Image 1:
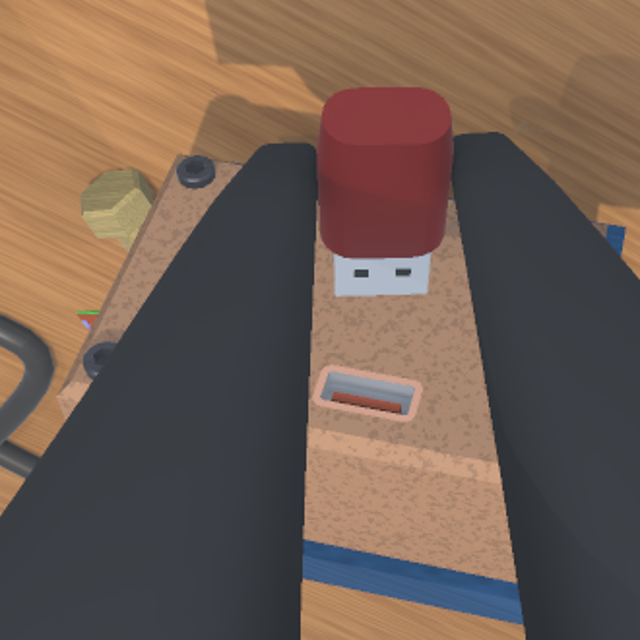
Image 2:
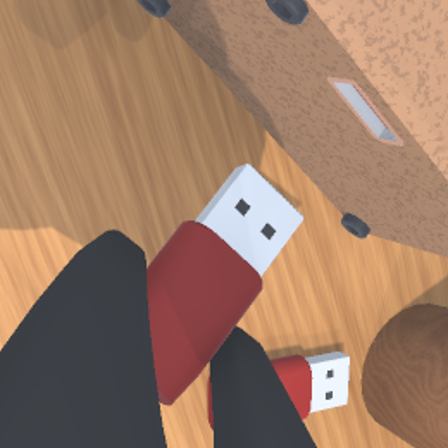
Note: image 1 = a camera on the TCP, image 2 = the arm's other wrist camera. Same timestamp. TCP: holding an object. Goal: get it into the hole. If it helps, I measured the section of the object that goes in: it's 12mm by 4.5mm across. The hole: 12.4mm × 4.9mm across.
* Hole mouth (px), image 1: (367,393)
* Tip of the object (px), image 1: (380,281)
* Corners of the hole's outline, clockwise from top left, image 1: (329,370), (415,386), (407,416), (319,399)
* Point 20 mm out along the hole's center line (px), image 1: (361,302)
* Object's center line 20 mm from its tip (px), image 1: (383,193)
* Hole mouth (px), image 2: (366,111)
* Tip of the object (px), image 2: (270,192)
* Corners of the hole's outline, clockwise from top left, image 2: (332,81), (353,84), (399,141), (378,137)
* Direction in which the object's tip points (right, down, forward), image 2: [0.57, -0.79, 0.23]
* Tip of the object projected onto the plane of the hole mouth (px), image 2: (336,104)
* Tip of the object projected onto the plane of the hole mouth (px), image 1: (384,356)
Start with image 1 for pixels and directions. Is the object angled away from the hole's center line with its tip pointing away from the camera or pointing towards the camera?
Away
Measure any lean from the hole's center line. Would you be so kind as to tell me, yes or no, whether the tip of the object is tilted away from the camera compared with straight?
Yes
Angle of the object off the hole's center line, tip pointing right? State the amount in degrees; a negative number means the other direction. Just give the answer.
-3
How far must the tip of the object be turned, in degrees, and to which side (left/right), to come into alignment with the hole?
3 degrees, right
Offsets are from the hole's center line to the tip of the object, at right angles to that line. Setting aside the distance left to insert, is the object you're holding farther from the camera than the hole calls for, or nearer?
Farther
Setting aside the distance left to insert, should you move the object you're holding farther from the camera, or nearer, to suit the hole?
Nearer
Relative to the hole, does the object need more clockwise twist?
Yes.
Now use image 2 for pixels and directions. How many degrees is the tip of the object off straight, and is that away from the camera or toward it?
9°, away from the camera
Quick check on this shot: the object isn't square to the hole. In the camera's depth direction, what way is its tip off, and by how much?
Away from the camera, 9°
